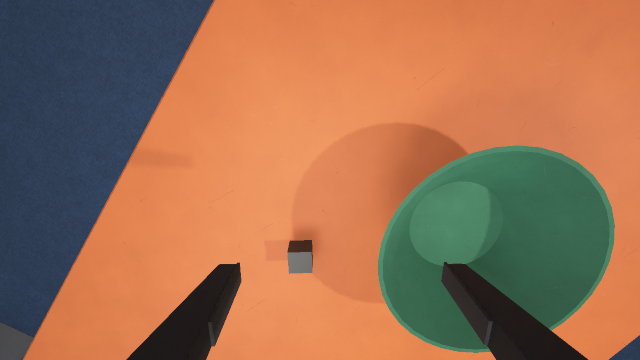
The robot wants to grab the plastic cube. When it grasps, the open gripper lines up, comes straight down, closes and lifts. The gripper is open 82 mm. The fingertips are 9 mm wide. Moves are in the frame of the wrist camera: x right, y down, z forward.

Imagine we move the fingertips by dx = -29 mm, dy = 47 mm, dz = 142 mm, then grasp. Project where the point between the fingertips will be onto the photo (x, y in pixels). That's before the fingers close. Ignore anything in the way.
[297, 272]

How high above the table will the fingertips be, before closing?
15 mm

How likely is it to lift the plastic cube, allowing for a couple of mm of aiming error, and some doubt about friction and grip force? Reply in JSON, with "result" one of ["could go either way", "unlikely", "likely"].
{"result": "could go either way"}
